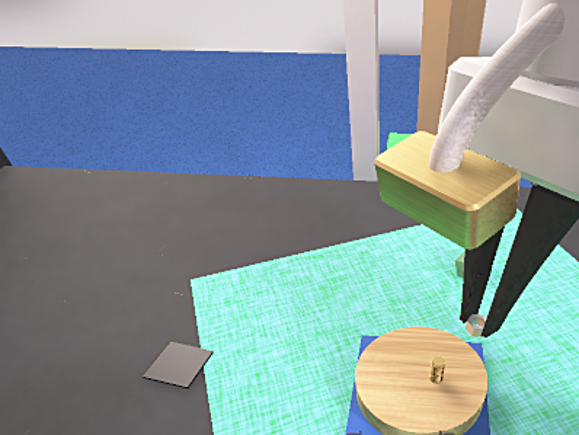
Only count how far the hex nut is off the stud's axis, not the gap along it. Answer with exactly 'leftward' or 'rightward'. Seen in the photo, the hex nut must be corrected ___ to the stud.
leftward
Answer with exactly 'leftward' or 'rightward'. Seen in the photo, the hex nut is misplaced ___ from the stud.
rightward
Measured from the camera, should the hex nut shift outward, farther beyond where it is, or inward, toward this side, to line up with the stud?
Inward
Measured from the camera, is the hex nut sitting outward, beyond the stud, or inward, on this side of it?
Outward
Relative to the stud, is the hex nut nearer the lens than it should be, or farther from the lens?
Farther
